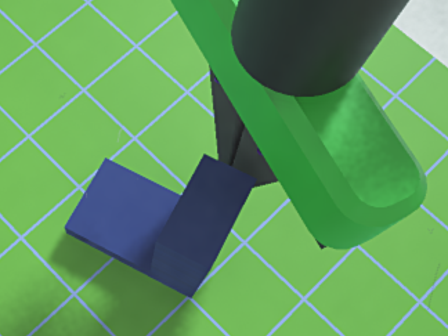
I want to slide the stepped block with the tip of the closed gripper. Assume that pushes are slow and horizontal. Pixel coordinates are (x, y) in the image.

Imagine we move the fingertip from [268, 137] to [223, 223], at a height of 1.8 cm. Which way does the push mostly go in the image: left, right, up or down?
down

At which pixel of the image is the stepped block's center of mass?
[177, 228]

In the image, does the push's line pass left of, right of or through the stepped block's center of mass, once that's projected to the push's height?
Right of it

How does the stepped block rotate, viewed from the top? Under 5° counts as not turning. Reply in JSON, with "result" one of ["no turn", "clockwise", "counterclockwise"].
{"result": "clockwise"}
